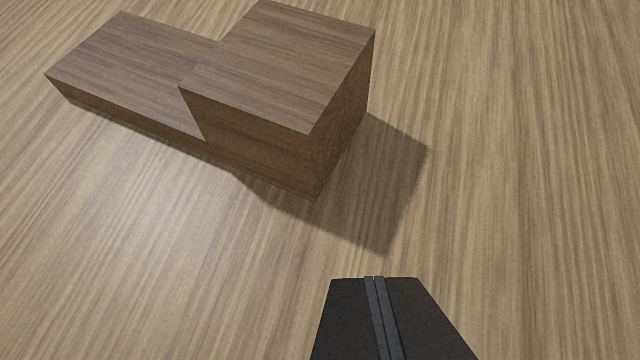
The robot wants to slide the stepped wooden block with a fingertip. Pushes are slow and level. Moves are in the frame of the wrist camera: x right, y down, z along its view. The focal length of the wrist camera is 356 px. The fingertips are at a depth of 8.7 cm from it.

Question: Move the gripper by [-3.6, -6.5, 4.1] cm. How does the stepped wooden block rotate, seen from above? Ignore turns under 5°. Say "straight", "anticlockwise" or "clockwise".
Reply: anticlockwise

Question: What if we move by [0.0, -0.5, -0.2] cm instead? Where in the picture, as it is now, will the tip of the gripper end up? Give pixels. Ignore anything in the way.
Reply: [374, 271]

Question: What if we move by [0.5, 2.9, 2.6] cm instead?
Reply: [375, 355]

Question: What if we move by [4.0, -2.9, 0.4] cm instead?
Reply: [527, 169]

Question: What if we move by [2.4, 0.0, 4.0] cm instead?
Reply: [423, 254]

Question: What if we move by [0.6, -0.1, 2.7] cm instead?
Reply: [379, 260]
